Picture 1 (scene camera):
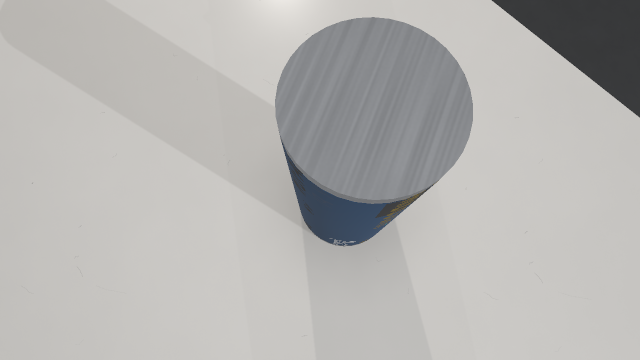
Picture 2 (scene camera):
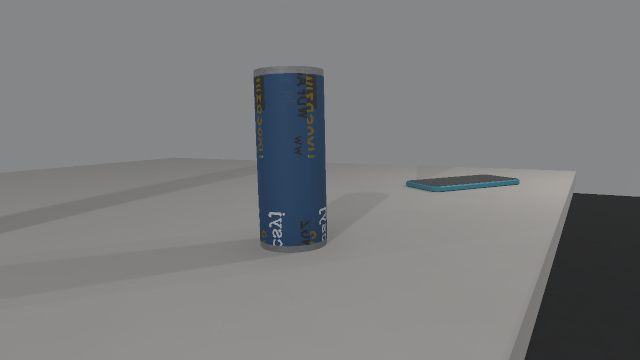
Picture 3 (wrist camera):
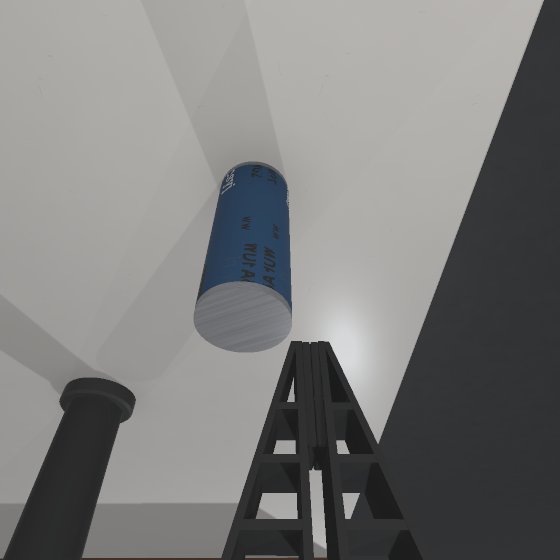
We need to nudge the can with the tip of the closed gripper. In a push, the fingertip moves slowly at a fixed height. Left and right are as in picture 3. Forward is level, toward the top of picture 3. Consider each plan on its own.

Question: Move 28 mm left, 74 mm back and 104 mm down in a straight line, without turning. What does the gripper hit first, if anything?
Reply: The can

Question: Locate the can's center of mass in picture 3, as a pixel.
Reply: [249, 245]

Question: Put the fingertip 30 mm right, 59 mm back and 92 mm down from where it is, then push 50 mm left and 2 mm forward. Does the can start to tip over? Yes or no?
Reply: Yes

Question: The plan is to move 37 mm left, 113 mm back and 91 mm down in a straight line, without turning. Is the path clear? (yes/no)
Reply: no
